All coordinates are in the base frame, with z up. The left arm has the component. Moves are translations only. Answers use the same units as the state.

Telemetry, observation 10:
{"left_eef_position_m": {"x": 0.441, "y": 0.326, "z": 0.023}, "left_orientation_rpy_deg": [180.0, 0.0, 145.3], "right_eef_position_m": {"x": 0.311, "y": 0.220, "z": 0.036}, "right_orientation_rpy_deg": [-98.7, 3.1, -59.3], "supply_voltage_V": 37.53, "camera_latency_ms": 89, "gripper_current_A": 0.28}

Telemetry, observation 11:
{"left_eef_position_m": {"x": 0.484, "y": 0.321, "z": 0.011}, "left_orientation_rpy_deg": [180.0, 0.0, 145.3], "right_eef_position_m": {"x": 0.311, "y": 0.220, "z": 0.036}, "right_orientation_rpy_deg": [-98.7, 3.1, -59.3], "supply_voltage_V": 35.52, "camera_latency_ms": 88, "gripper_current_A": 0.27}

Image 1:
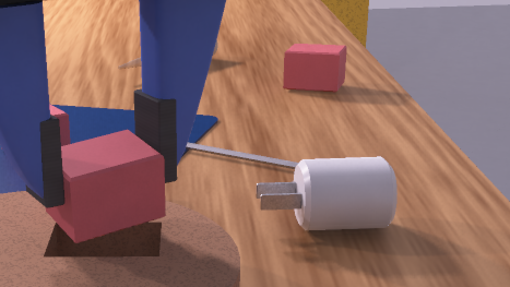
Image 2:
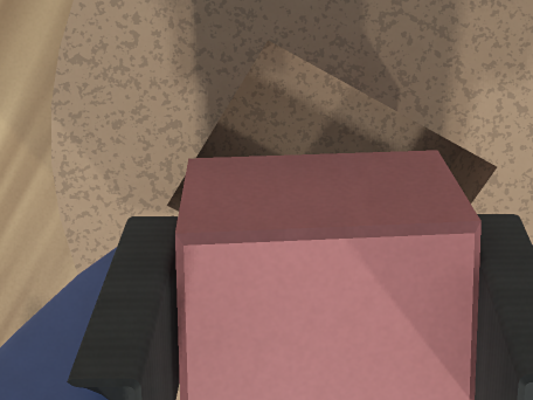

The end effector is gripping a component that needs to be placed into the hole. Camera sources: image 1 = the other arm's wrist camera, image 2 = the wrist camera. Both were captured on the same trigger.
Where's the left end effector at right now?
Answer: {"x": 0.484, "y": 0.321, "z": 0.011}
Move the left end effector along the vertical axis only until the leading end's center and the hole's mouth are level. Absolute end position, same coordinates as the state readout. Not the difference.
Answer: {"x": 0.484, "y": 0.321, "z": 0.005}
